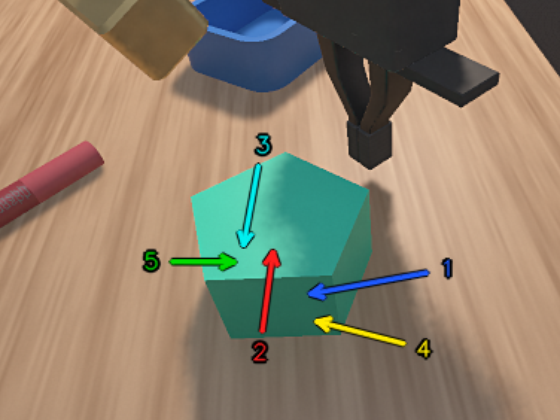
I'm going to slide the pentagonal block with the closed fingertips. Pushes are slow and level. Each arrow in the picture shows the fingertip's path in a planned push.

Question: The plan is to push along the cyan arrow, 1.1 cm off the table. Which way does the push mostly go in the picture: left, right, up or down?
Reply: down

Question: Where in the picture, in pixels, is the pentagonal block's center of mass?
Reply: (284, 247)

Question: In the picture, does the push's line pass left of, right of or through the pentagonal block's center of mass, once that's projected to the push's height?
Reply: Left of it

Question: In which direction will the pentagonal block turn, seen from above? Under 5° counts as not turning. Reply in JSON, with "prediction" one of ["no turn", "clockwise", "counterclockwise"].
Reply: {"prediction": "counterclockwise"}
